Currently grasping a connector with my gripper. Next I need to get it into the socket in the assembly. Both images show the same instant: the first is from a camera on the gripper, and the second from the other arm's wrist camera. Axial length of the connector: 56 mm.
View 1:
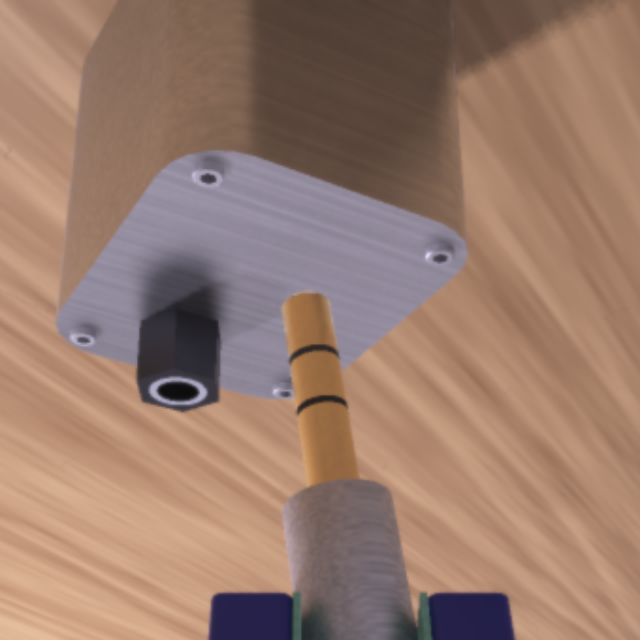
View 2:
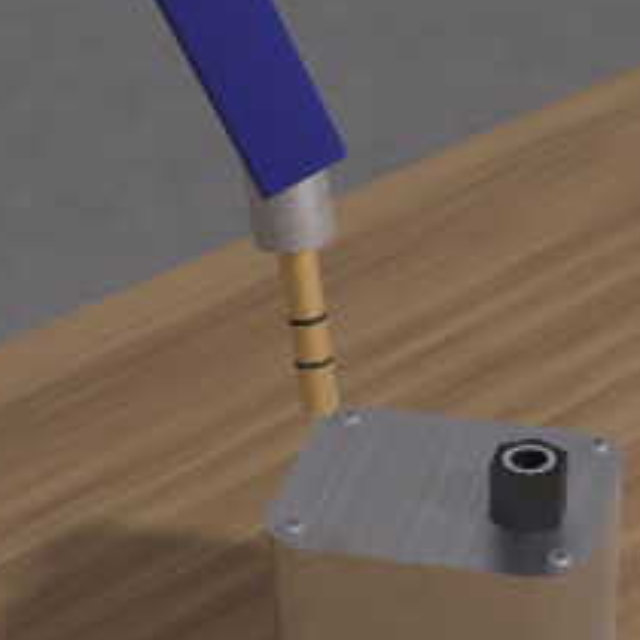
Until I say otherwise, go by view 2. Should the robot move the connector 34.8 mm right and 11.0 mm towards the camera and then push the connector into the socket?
No. Swing the connector's back end 5° right and 6° towards the camera, pivoting on its leading end. Then make that move, and guide it straight in.
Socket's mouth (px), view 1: (178, 391)
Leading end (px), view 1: (304, 301)
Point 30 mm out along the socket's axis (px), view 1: (168, 575)
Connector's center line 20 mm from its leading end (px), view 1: (325, 433)
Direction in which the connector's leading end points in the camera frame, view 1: [-0.13, -0.87, 0.48]
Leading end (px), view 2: (321, 411)
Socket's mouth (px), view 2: (529, 459)
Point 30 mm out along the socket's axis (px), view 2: (531, 294)
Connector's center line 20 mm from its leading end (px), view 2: (303, 298)
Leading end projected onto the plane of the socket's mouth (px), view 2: (322, 429)
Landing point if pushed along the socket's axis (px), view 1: (304, 278)

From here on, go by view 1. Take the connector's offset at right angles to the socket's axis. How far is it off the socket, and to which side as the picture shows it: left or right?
17.5 mm to the right

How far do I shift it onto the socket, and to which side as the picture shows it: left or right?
17.5 mm to the left
